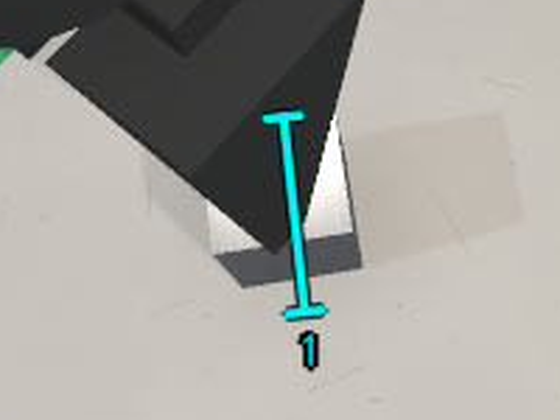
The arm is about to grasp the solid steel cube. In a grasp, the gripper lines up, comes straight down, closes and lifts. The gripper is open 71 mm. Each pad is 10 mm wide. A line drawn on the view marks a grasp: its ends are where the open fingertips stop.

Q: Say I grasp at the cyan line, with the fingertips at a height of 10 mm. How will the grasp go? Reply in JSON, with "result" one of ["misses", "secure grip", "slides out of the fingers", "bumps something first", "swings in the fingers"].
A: {"result": "secure grip"}
